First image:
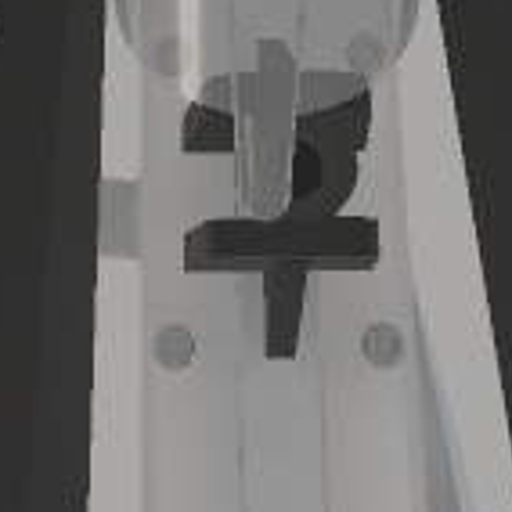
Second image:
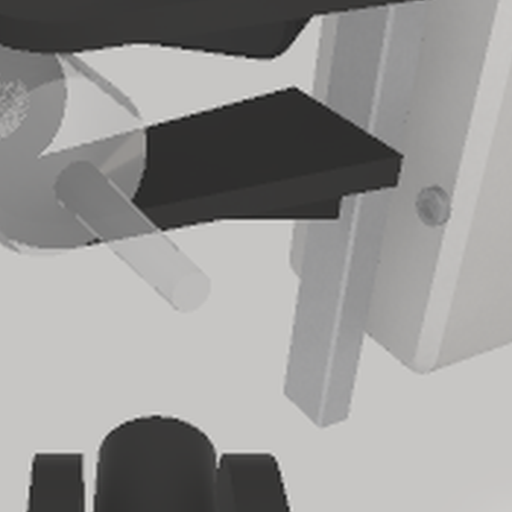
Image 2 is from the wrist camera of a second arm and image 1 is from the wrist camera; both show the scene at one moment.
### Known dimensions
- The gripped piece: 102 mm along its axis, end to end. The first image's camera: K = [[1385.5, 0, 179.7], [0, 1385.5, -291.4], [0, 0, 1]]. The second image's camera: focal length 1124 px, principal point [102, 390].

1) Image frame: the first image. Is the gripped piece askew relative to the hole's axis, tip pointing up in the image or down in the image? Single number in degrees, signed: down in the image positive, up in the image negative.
31.2
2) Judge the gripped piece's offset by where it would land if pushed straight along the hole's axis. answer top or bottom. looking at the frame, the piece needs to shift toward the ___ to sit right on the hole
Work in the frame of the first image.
top
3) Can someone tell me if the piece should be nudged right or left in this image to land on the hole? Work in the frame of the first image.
It should be nudged right.
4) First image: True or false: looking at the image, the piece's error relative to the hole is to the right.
False
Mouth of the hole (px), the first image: [305, 165]
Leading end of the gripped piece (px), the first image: [263, 197]
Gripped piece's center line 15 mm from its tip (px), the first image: [264, 73]
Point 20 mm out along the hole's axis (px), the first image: [321, 160]
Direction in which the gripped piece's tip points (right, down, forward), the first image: [0.03, 0.77, 0.64]
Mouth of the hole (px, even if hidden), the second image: [157, 461]
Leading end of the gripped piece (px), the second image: [191, 292]
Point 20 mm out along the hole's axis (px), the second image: [161, 308]
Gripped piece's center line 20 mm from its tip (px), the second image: [81, 188]
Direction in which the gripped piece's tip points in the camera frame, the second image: [0.47, 0.56, -0.69]
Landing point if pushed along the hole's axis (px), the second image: [193, 420]
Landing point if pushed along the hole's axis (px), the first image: [258, 196]
